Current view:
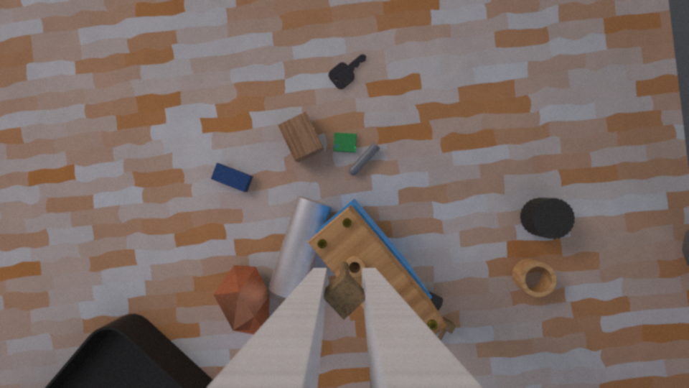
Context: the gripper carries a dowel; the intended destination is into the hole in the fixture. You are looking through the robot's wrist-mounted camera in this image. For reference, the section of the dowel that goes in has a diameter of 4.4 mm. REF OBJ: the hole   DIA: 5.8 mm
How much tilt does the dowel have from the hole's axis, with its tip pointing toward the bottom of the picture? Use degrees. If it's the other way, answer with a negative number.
+1

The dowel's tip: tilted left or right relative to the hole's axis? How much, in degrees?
3° left

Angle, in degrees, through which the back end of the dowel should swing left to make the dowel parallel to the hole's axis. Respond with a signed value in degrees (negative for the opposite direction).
+3

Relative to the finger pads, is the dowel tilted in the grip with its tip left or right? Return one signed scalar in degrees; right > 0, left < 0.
0

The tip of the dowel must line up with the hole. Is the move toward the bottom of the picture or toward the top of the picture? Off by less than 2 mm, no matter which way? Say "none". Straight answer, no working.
none

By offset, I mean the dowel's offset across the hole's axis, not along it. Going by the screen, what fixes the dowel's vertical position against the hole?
Bring it lower
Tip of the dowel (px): (344, 266)
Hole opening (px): (354, 267)
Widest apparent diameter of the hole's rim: 12 px
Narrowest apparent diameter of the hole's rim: 11 px
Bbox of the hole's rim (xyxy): [348, 261, 360, 273]
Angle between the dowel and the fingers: 10°
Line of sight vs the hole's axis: 13°
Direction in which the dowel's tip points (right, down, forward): [0.00, 0.01, 1.00]

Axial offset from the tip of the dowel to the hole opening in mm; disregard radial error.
Hard to tell when looking along the axis: roughly 0 to 14 mm. A side view would help.
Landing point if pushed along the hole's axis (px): (344, 264)
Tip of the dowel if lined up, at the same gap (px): (354, 269)
